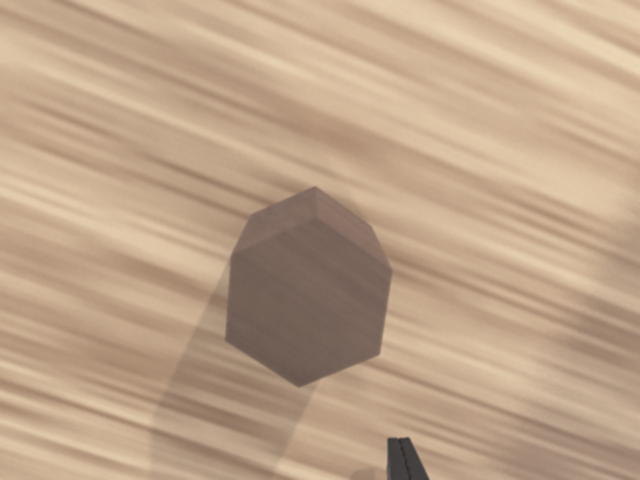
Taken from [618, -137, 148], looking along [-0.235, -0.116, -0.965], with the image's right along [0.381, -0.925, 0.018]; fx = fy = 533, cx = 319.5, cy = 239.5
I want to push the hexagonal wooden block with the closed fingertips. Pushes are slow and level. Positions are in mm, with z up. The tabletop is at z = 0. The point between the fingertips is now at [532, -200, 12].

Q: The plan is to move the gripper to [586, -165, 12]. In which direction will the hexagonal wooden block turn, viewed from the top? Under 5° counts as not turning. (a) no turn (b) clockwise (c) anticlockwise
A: c

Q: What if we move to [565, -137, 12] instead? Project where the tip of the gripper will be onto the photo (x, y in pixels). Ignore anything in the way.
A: [234, 281]
